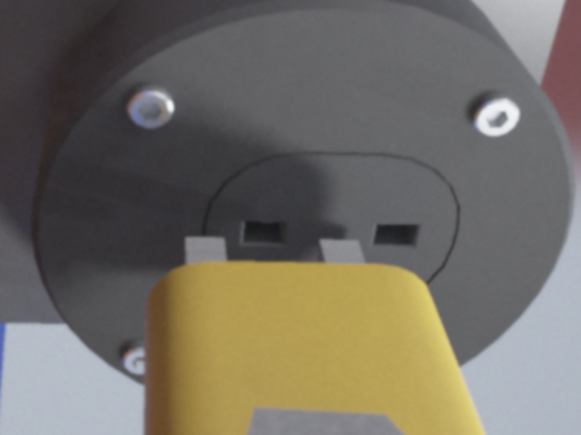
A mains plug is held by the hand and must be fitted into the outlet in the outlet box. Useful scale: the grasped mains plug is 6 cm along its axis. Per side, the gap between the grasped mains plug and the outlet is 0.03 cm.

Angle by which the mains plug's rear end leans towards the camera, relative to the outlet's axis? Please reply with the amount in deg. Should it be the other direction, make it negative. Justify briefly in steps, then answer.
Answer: Leading end at (270, 246)
30 mm back along its center line: (299, 403)
If it were straight, that would be at (298, 406)
The difference has a component of 2.5 px closer to the camera
At about 5.04 px/mm, that's 2.5 / 5.04 = 0.5 mm
Its rear end leans asin(0.5 / 30) = 1° that way, so its leading end points farther from the camera
Final answer: 1

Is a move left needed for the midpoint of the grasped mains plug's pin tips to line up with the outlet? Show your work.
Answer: Leading end at (270, 246), outlet at (329, 235)
Gap along the axis ≈ 1.9 mm
Pushed straight in, it lands at (269, 238)
Its miss has a component of 60.0 px left
Scale that way ≈ 6.03 px/mm
Offset = 60.0 / 6.03 = 10.0 mm
Final answer: No

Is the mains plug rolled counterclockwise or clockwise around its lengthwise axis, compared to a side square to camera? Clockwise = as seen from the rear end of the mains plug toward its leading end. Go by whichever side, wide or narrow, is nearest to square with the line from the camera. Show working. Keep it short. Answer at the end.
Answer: Across its leading end, its midline runs from (184, 244) to (355, 247)
Square to the camera, that would run from (186, 259) to (356, 232)
So it's rolled about 13° clockwise
Final answer: Clockwise

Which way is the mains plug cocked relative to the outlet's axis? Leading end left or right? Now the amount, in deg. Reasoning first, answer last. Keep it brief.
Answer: Leading end at (270, 246)
30 mm back along its center line: (299, 403)
If it were straight, that would be at (298, 406)
The difference has a component of 0.9 px right
At about 7.54 px/mm, that's 0.9 / 7.54 = 0.1 mm
Its rear end leans asin(0.1 / 30) = 0° that way
Final answer: 0°
